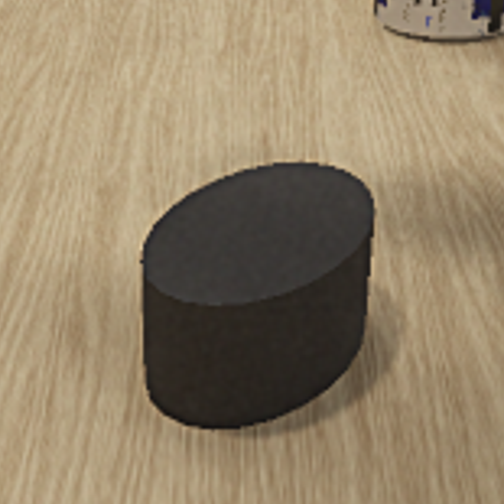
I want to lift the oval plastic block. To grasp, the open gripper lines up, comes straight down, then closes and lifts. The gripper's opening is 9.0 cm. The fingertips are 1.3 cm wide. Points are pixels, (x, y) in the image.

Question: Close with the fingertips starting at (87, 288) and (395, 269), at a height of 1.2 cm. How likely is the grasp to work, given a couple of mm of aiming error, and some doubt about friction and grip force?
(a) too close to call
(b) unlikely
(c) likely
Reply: a
